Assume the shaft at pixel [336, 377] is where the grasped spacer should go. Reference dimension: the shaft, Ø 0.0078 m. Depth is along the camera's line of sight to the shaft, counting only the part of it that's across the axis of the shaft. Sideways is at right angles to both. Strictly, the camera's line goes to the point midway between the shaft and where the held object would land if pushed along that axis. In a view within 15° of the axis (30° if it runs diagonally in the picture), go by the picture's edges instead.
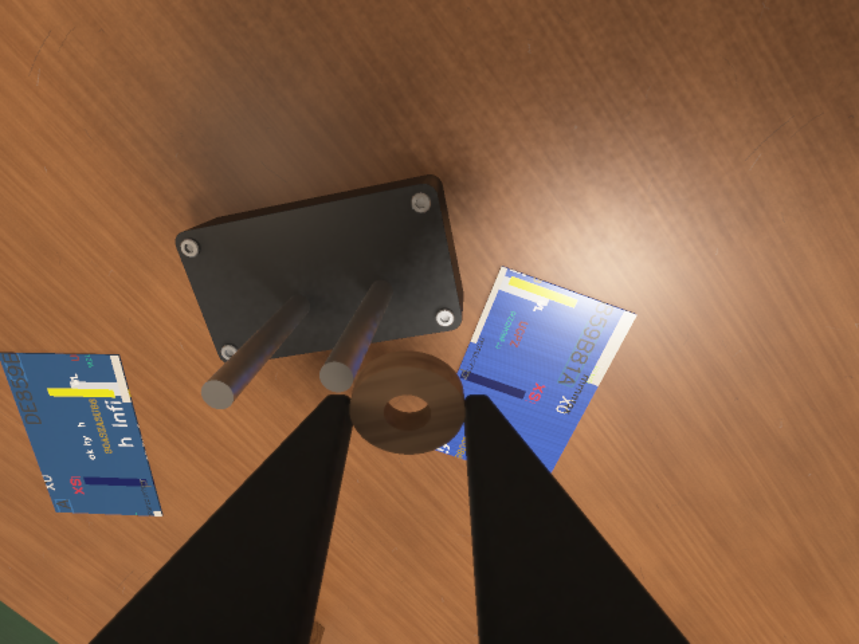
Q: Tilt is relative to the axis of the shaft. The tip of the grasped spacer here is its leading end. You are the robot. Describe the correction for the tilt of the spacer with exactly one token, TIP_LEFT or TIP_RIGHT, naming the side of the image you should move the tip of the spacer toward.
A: TIP_RIGHT
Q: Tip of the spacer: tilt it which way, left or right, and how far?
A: 7.3° to the right
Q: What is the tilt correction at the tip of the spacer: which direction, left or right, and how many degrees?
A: Right, 7.3°
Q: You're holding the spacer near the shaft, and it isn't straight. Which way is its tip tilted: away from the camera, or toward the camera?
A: toward
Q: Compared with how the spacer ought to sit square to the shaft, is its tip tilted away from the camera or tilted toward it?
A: Toward it
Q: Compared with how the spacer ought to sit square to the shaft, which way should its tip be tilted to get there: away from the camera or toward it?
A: Away from the camera
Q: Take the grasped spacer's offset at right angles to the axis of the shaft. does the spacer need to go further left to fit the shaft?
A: yes
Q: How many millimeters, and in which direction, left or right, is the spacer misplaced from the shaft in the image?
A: 16.2 mm, right
